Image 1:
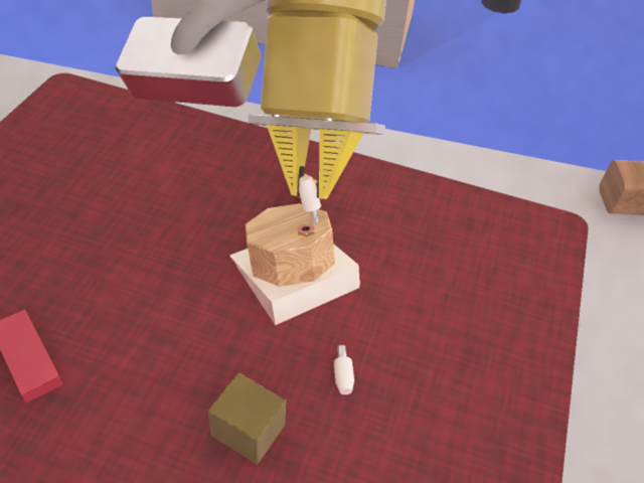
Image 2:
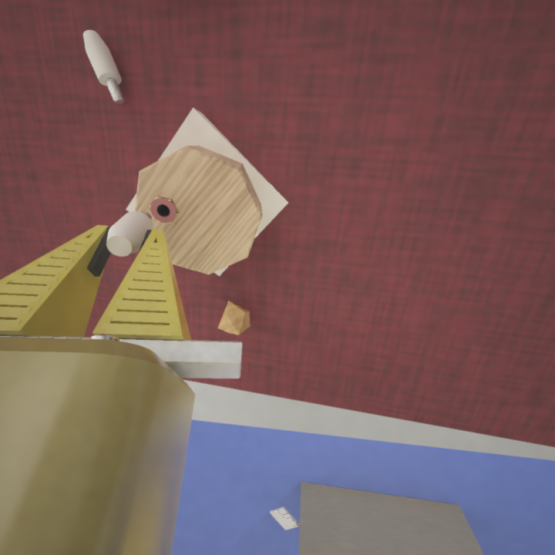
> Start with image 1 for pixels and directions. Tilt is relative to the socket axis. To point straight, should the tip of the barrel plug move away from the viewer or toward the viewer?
away

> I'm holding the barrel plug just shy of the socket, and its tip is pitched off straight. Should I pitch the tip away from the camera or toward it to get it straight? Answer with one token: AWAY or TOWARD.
AWAY

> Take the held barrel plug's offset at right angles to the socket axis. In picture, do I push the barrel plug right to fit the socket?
No

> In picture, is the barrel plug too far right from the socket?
Yes

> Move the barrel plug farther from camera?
Yes

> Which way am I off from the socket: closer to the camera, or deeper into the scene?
Closer to the camera.

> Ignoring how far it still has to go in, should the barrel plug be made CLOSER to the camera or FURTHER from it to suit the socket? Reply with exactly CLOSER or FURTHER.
FURTHER

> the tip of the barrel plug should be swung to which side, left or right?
left

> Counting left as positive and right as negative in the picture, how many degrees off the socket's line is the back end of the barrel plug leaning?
6°
